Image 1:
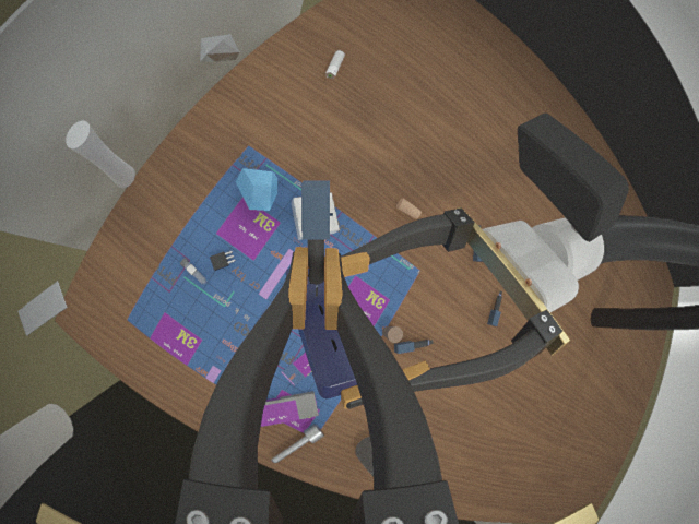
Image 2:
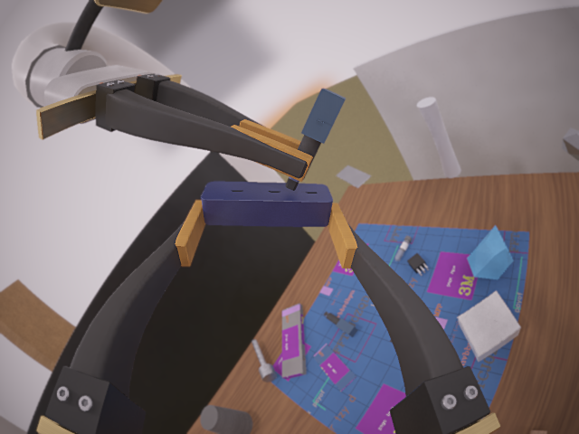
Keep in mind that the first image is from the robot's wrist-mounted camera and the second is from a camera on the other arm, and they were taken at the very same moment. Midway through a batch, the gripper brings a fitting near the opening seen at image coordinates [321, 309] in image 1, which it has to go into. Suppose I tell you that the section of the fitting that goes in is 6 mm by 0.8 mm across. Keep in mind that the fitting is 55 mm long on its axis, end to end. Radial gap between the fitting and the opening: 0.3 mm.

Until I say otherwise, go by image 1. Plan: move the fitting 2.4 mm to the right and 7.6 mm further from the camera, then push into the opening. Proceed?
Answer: Not yet. That move goes the wrong way. Swing the fitting's rear end 3 degrees to the right and 18 degrees nearer to the camera, pivoting on its tip. Twist it 17 degrees anticlockwise, as seen from its rear end. Move the fitting 2.4 mm to the right and 7.6 mm nearer to the camera. Then push it straight in.
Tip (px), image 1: (316, 294)
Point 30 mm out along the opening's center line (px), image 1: (323, 267)
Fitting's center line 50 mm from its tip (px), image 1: (315, 194)
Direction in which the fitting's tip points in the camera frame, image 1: [-0.04, 0.88, 0.47]
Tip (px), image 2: (289, 188)
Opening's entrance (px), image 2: (274, 191)
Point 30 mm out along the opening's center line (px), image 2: (277, 137)
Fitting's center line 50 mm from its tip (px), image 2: (329, 102)
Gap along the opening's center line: 2.1 mm
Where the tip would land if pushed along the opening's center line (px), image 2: (289, 192)
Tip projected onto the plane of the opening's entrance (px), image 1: (316, 296)
